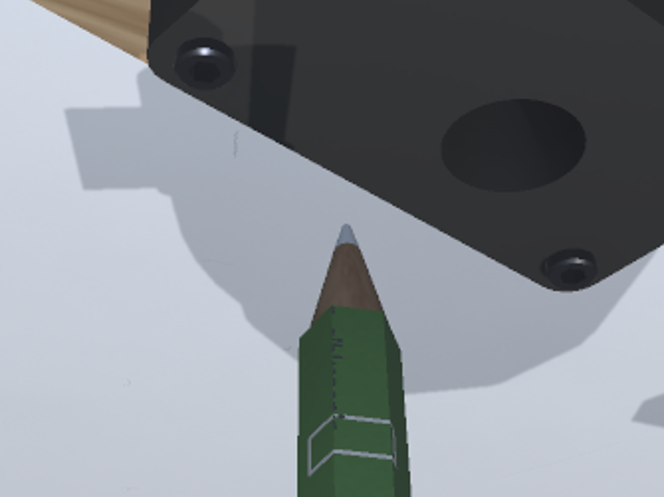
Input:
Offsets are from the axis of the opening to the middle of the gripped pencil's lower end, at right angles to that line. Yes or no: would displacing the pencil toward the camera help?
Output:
No
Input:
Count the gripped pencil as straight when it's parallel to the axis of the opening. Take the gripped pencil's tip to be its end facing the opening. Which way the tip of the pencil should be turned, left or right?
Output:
It should be turned to the right.
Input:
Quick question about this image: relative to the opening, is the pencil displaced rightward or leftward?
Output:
It's displaced leftward.
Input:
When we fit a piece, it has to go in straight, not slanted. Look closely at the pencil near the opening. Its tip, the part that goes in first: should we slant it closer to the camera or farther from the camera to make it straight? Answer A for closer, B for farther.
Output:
A
